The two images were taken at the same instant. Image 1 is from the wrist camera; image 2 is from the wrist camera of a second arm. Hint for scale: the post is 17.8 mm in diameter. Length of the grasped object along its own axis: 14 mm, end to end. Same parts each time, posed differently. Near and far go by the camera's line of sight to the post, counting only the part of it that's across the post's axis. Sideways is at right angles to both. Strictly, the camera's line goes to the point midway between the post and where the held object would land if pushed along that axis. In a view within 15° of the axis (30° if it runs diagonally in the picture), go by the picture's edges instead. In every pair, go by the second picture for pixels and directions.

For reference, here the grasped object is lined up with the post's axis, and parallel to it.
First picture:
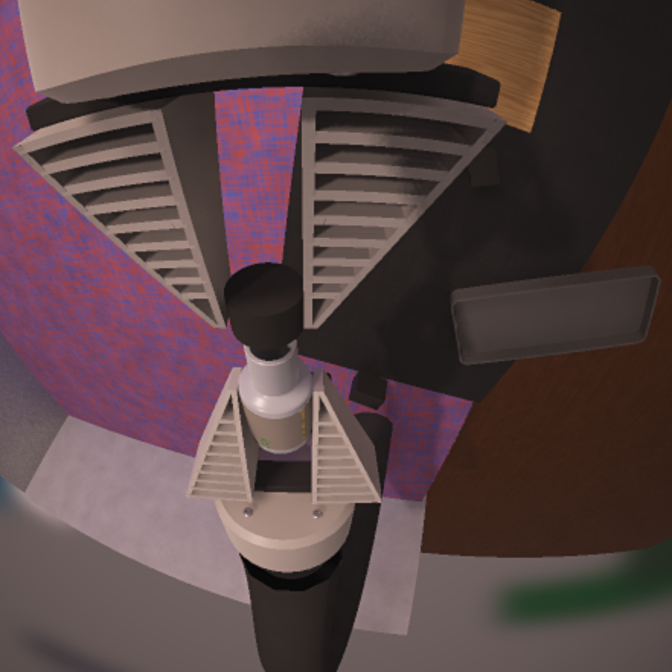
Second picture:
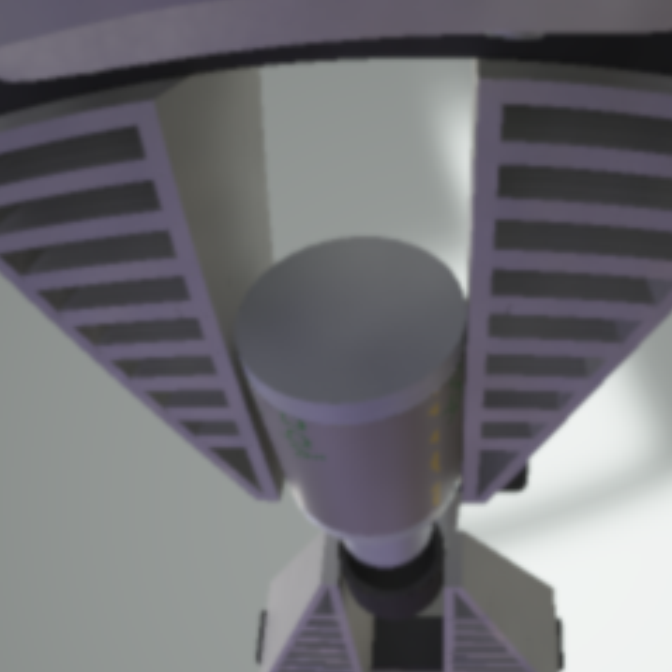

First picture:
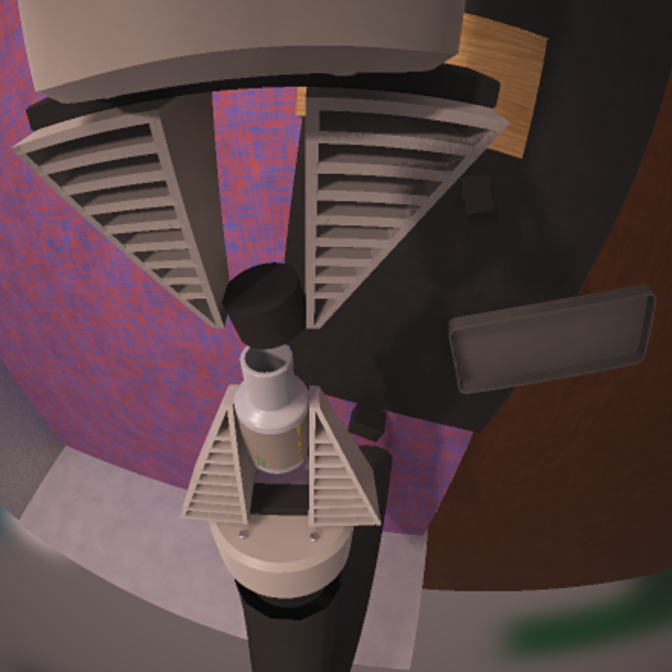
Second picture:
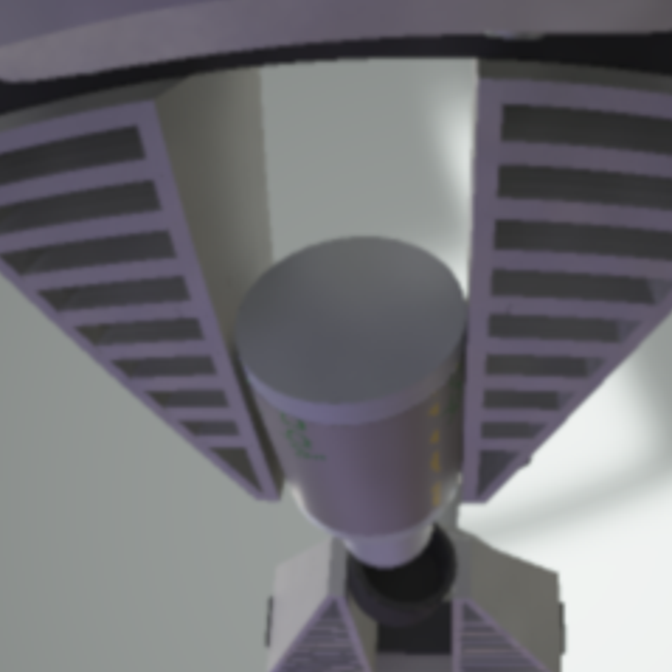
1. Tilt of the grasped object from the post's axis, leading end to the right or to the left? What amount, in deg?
11.9° right
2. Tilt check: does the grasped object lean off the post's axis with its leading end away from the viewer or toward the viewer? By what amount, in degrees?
6.0° toward
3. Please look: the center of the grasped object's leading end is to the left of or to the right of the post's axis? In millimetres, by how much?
3 mm right

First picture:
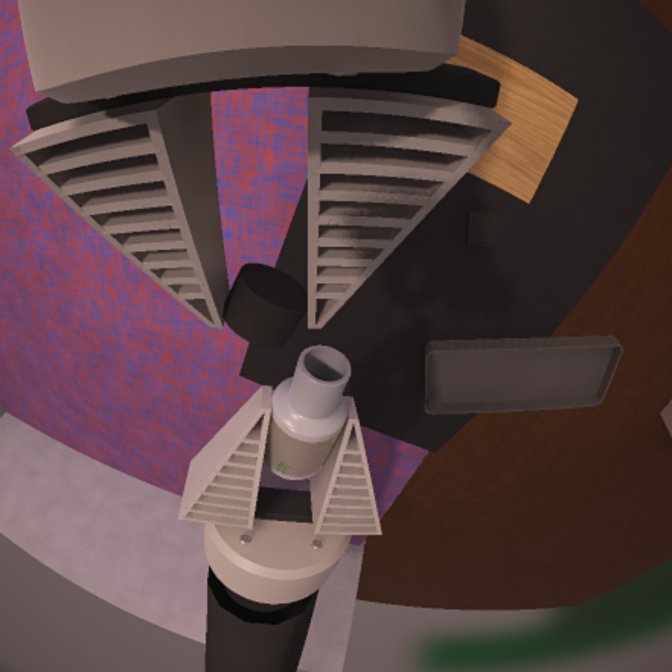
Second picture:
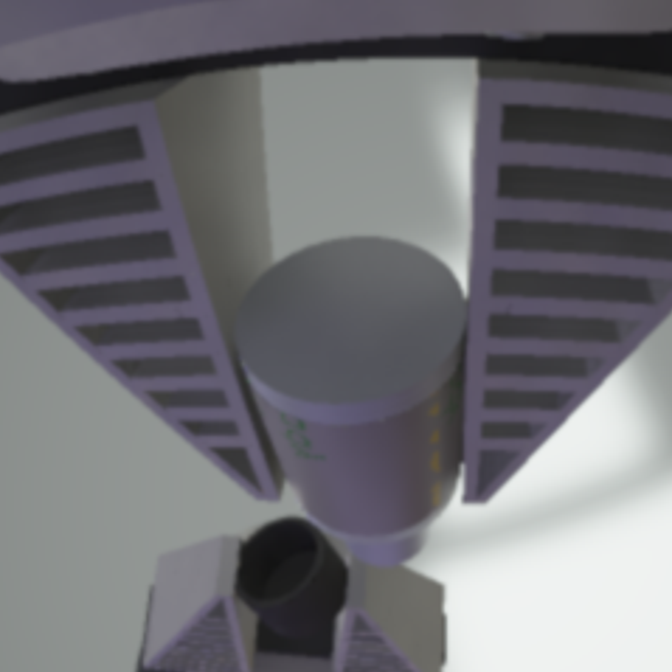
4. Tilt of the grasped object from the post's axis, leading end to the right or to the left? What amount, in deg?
11.4° left
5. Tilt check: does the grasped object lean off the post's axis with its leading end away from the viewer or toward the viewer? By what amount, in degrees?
14.8° away
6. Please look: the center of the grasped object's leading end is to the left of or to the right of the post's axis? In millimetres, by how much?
24 mm left
